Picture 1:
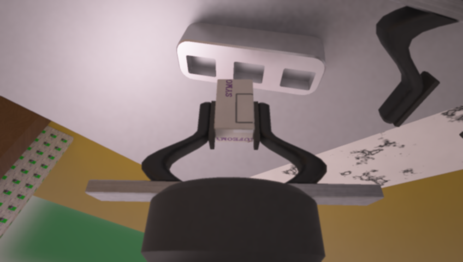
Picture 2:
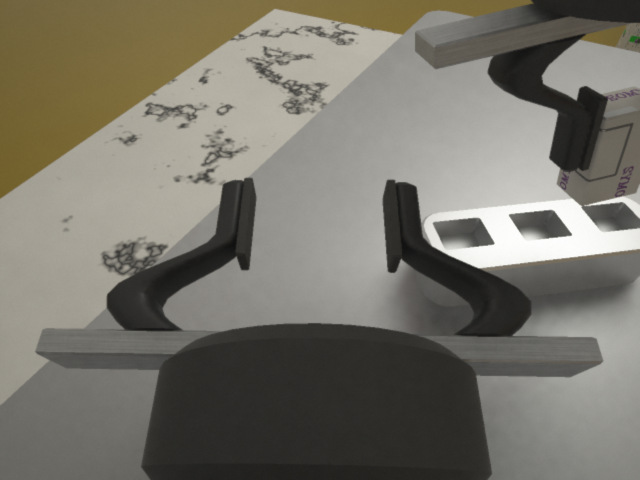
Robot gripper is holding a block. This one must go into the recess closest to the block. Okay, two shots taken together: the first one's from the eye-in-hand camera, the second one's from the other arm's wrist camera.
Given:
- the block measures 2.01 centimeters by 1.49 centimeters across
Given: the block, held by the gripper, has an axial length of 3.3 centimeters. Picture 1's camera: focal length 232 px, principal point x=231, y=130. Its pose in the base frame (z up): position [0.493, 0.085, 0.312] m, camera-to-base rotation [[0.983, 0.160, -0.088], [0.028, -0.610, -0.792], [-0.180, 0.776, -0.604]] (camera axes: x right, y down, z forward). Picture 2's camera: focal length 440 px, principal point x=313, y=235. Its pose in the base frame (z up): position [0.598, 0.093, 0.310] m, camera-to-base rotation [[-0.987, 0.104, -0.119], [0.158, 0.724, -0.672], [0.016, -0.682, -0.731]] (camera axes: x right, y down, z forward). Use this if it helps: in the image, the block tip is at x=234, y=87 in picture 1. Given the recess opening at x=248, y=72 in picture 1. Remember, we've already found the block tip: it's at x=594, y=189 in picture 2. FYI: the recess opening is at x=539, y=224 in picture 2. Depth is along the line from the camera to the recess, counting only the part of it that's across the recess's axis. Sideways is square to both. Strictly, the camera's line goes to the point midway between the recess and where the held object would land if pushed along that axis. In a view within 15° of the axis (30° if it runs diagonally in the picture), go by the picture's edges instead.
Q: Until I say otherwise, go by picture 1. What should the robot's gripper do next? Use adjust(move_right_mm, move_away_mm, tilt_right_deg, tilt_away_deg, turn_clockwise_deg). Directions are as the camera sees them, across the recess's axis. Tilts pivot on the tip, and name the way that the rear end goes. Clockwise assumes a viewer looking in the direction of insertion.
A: adjust(6.2, 8.0, -10, -7, 1)
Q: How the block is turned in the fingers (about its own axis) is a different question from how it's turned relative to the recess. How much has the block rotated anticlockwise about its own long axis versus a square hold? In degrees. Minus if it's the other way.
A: 0
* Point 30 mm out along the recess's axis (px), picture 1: x=241, y=103
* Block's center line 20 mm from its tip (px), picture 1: x=234, y=115
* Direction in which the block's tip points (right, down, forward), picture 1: [0.02, -0.87, 0.50]
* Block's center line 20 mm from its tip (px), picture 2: x=609, y=138
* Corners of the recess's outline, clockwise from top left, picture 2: x=507, y=214, x=553, y=209, x=573, y=235, x=525, y=241
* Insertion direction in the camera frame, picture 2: [-0.02, 0.68, 0.73]
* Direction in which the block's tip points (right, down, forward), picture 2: [0.17, 0.75, 0.64]
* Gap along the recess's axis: 26 mm
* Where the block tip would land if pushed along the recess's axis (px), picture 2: x=563, y=238
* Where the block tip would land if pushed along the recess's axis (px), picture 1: x=241, y=61
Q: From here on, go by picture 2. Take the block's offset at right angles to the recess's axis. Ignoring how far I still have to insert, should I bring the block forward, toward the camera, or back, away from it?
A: I should bring it back.
